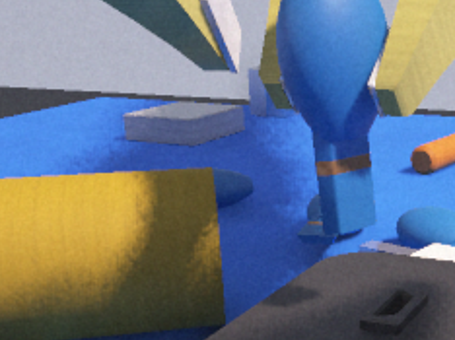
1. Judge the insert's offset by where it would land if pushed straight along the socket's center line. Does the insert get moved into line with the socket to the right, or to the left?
right

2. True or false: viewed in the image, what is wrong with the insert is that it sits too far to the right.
False

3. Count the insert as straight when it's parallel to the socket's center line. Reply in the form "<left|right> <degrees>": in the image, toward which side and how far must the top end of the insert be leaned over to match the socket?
right 5

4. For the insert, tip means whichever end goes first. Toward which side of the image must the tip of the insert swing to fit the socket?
Left

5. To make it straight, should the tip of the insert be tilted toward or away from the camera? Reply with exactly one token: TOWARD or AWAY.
AWAY

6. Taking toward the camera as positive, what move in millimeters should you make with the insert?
2.7 mm
